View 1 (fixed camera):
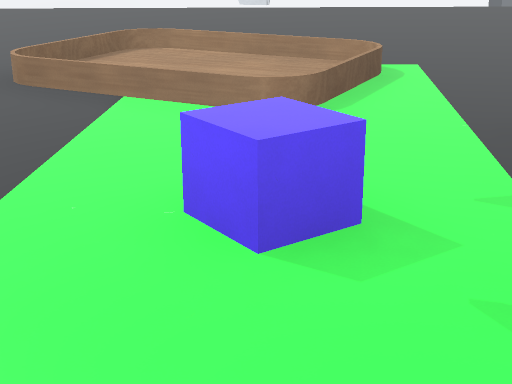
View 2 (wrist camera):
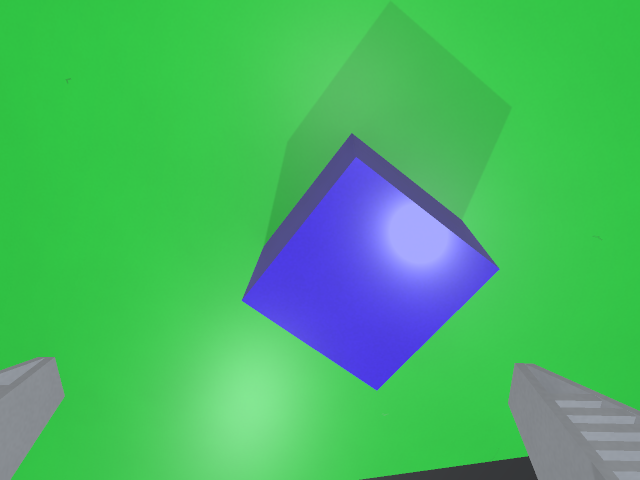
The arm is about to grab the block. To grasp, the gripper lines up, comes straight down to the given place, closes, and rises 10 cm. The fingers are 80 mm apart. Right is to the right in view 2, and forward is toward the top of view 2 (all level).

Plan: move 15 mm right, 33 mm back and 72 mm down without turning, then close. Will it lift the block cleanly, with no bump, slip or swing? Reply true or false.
false

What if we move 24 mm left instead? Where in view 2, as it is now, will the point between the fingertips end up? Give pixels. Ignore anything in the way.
(148, 376)

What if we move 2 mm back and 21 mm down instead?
(292, 324)

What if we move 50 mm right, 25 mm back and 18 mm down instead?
(511, 423)

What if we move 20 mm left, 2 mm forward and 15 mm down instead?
(191, 322)

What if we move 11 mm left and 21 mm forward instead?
(209, 270)

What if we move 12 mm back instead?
(283, 432)
